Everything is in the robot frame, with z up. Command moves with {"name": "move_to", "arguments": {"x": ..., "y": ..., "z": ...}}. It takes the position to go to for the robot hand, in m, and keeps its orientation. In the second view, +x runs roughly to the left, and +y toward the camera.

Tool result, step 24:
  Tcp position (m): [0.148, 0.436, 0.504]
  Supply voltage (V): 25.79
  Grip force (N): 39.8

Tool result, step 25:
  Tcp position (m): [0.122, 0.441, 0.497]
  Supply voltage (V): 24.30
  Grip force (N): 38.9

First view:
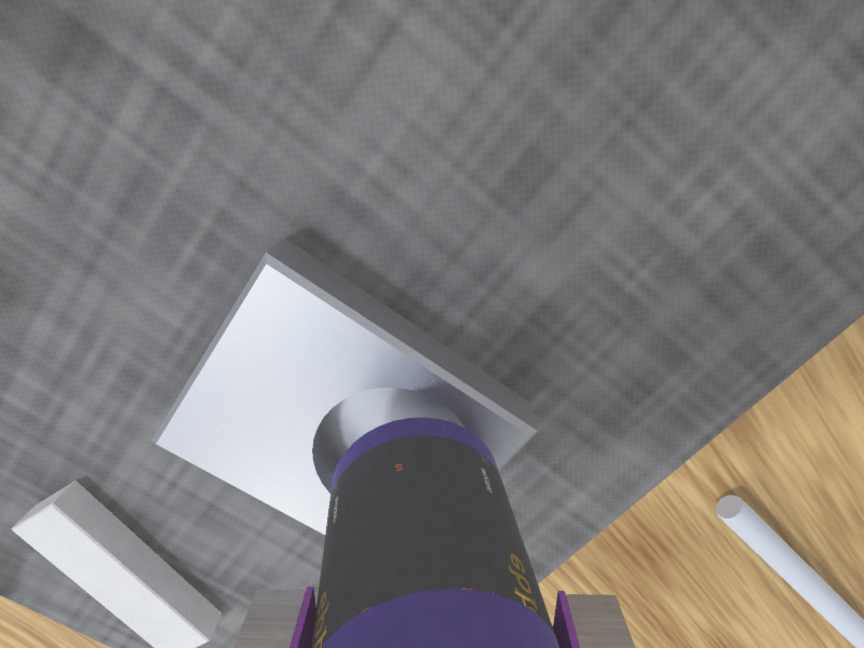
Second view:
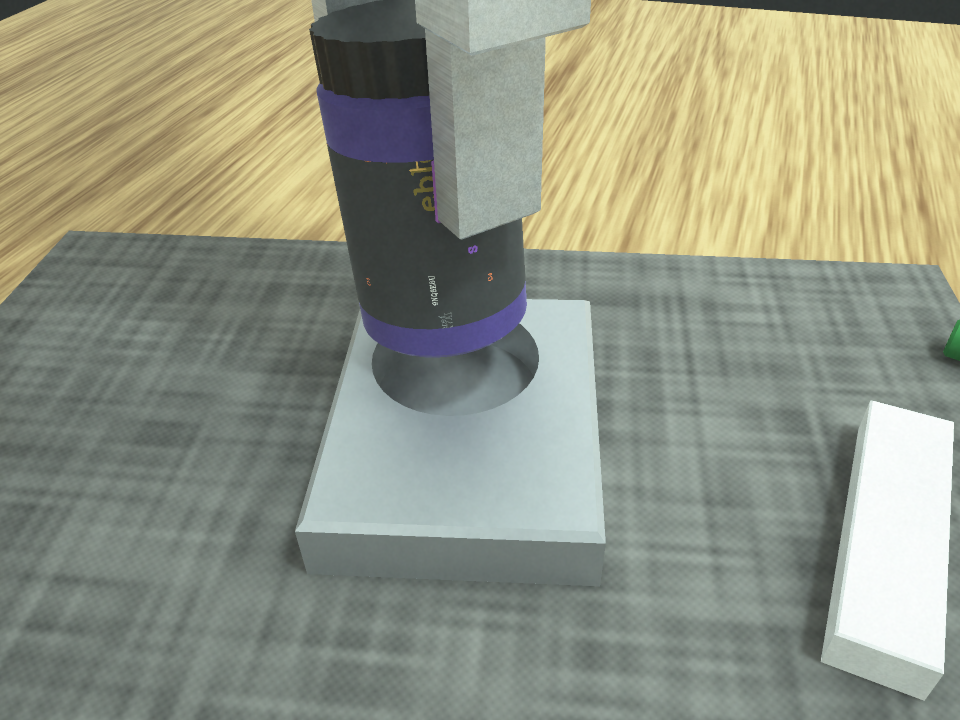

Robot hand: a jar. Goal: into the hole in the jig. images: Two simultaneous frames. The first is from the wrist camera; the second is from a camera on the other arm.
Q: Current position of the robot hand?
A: [0.122, 0.441, 0.497]

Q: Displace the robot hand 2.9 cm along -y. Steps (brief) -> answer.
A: Now at [0.122, 0.441, 0.497]
Move by [0.000, -0.029, 0.000]
x: 0.122 + 0.000 = 0.122
y: 0.441 - 0.029 = 0.412
z: 0.497 + 0.000 = 0.497
=> {"name": "move_to", "arguments": {"x": 0.122, "y": 0.412, "z": 0.497}}
